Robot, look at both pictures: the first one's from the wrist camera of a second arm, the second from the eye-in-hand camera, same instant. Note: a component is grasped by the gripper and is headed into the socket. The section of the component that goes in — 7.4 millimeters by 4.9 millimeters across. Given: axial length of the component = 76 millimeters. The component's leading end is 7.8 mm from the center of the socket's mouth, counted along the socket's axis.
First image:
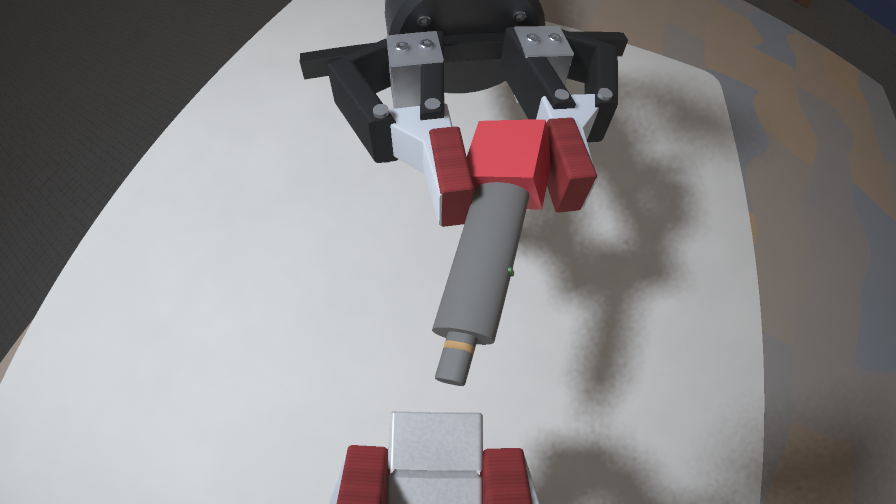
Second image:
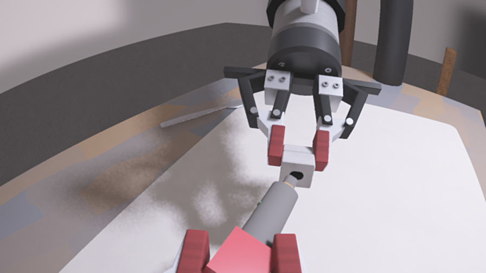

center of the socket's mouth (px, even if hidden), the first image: x=436, y=416
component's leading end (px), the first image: x=449, y=382
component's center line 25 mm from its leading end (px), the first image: x=476, y=286
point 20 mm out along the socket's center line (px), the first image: x=437, y=333
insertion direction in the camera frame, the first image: [-0.01, 0.90, -0.44]
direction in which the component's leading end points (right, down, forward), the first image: [-0.27, 0.85, -0.45]
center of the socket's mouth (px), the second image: x=296, y=175
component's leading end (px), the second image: x=291, y=179
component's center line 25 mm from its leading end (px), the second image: x=276, y=206
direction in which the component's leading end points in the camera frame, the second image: [0.44, -0.39, 0.80]
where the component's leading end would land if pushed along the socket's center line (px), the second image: x=292, y=171
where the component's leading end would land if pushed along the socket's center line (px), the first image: x=449, y=415
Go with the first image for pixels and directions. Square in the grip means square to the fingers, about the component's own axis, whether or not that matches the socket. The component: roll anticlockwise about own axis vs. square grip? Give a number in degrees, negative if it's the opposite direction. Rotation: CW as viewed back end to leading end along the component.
-21
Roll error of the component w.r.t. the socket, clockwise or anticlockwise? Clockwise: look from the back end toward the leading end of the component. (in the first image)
clockwise
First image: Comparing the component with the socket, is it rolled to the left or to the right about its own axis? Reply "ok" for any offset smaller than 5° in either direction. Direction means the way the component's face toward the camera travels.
left
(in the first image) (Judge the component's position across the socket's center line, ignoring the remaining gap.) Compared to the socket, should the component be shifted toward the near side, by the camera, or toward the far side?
Toward the far side, 2.1 mm.
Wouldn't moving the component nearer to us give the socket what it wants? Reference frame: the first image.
No
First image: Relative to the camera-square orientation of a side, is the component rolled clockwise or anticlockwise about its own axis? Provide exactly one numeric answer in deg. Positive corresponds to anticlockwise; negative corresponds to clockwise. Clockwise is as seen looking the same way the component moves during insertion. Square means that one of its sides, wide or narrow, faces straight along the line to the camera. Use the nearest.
-23
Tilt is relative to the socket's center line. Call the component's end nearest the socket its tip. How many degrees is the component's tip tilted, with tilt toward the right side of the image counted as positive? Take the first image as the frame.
-15°
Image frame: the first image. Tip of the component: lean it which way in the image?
Right
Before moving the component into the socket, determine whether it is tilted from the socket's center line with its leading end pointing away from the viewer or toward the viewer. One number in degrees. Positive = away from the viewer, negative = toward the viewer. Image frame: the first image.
-1
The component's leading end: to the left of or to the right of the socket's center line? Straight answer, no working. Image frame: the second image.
left
